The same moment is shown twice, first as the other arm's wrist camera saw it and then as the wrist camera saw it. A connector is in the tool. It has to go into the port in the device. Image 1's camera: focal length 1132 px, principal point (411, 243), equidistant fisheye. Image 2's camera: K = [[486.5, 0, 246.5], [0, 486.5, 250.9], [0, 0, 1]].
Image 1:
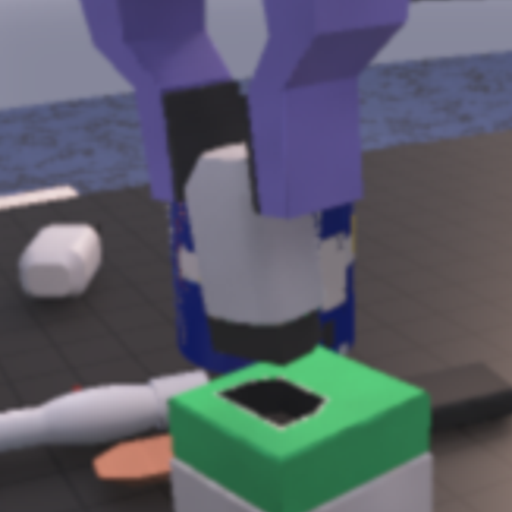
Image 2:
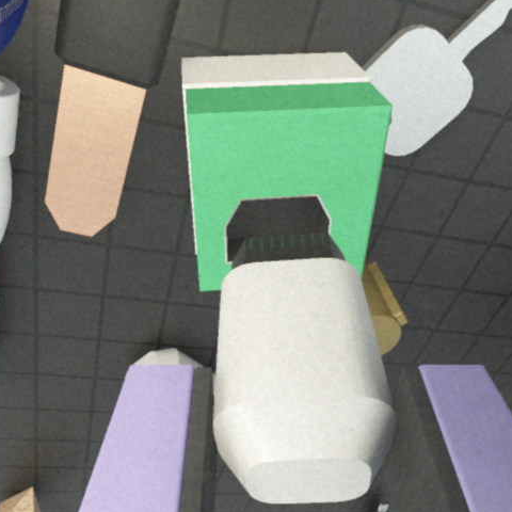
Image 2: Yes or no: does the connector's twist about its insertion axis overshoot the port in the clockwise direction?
No

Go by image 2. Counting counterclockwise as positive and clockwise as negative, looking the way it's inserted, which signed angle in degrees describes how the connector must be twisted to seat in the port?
-5.5°

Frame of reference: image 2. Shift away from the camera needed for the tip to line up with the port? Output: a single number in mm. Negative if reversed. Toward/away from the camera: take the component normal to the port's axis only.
0.0

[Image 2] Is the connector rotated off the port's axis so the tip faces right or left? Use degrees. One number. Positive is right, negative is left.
7.4

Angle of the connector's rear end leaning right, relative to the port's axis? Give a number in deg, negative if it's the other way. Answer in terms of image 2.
-7.4
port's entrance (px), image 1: (275, 399)
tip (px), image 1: (272, 347)
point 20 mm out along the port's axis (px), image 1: (271, 309)
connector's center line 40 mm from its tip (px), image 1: (241, 155)
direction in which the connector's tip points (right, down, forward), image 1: [0.12, 0.95, 0.27]
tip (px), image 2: (288, 264)
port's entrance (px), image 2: (278, 229)
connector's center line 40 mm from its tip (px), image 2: (307, 476)
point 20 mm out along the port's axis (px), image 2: (297, 293)
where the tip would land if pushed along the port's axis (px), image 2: (277, 229)
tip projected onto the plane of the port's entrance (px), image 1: (275, 399)

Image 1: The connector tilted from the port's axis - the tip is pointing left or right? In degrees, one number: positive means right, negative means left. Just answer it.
6.6

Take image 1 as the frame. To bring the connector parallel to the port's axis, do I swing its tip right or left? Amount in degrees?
left, 6.6 degrees
